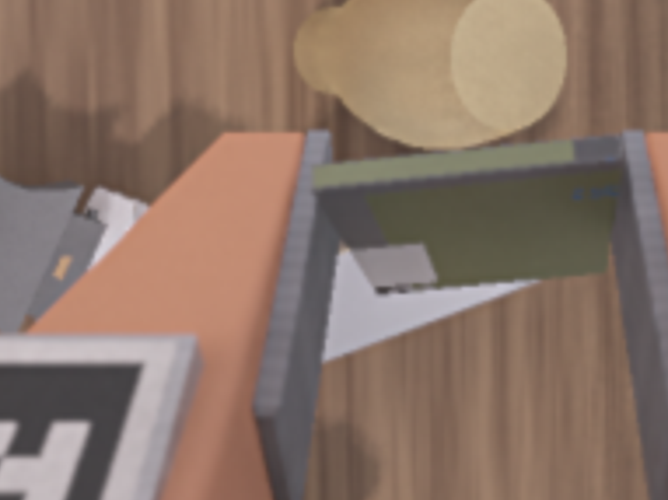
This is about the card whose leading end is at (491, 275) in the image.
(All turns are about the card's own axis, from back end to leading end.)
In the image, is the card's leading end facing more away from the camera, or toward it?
away
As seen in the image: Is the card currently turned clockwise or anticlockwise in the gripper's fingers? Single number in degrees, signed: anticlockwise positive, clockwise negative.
+4
